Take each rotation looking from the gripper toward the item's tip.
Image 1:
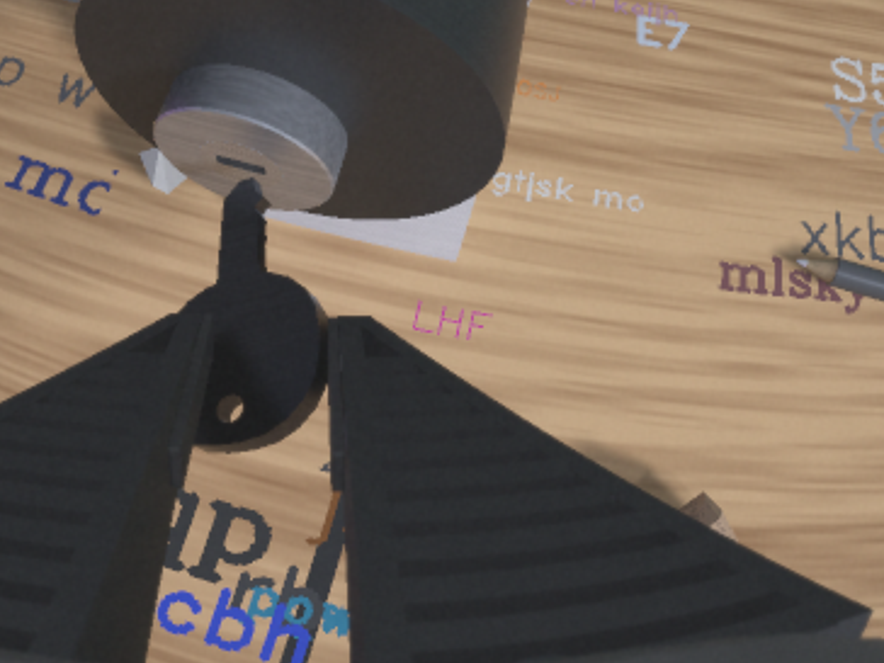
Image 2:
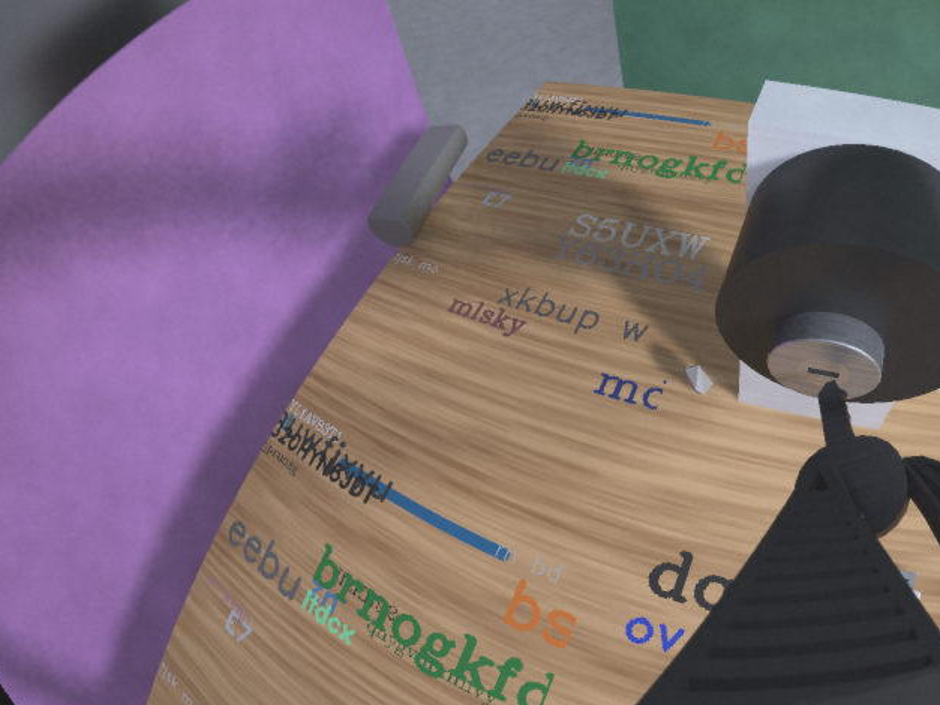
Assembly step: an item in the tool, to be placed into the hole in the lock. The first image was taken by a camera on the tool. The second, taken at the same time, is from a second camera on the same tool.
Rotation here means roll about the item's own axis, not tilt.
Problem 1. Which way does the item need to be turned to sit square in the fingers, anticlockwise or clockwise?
Clockwise
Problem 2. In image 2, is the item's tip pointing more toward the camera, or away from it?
Away
